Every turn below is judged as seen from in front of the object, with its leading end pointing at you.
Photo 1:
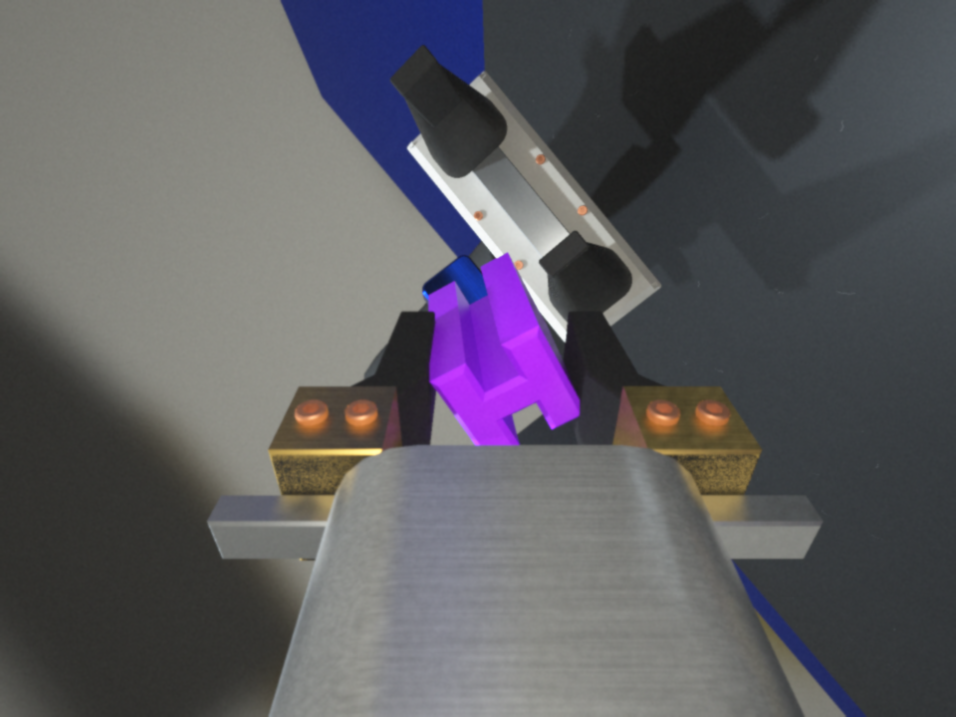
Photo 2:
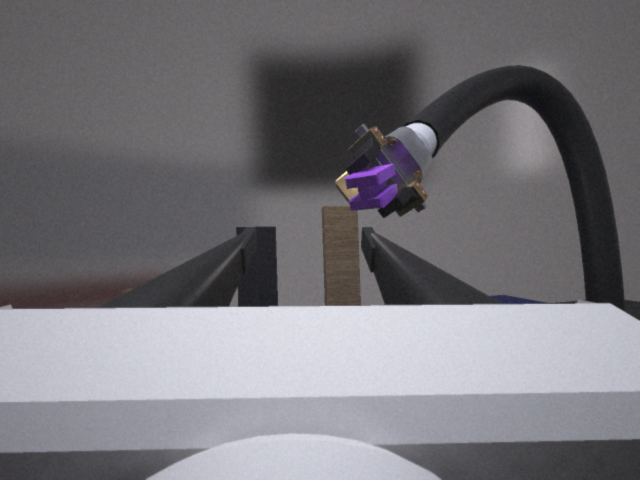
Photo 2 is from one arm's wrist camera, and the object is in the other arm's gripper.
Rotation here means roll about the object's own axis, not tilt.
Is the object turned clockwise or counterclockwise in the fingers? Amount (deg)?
clockwise, 28 deg
